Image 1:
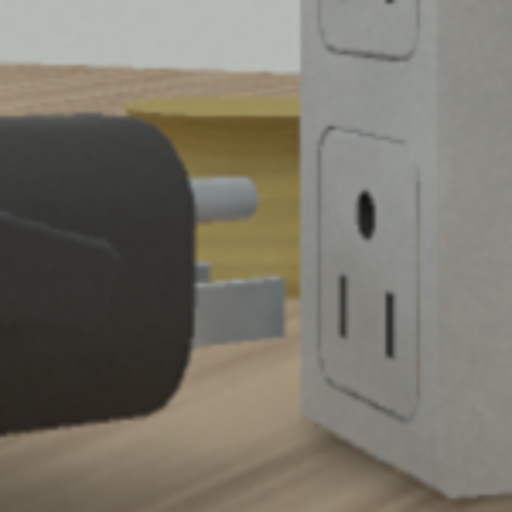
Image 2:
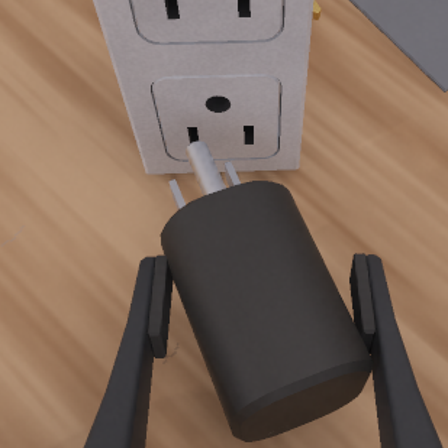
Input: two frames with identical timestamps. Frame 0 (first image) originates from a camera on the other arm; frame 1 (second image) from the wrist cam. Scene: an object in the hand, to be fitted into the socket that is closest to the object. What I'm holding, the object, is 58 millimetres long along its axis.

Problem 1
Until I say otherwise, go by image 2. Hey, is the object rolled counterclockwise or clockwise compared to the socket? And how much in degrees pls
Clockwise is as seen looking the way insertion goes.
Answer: 0°
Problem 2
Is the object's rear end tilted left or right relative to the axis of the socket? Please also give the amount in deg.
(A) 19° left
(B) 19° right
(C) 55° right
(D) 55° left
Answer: B
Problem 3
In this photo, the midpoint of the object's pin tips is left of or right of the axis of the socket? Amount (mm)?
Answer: Left, 4.8 mm
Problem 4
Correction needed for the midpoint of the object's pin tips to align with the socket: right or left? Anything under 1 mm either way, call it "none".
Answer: Right
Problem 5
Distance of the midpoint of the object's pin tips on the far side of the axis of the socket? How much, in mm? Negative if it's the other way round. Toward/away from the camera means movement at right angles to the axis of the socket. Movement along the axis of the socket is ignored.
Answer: -1.4
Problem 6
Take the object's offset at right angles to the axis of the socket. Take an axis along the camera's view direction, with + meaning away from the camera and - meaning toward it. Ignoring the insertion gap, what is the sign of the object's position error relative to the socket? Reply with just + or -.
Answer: -
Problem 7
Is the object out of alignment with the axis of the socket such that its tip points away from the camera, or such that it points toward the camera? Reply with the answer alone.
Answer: Away
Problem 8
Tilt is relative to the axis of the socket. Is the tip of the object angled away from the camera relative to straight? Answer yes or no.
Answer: yes
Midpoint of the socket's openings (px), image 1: (366, 268)
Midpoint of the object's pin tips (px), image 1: (245, 251)
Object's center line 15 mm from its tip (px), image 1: (137, 260)
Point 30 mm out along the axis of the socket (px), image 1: (104, 282)
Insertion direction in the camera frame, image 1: [0.95, 0.00, 0.30]
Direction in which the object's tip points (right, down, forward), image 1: [0.80, 0.02, 0.60]
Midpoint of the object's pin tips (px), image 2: (198, 164)
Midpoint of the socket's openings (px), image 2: (219, 121)
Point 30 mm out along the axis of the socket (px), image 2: (222, 241)
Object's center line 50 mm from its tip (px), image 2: (288, 372)
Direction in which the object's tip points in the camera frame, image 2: [-0.38, -0.86, 0.35]
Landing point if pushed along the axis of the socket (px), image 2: (198, 117)
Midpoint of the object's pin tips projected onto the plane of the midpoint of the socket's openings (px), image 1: (348, 247)
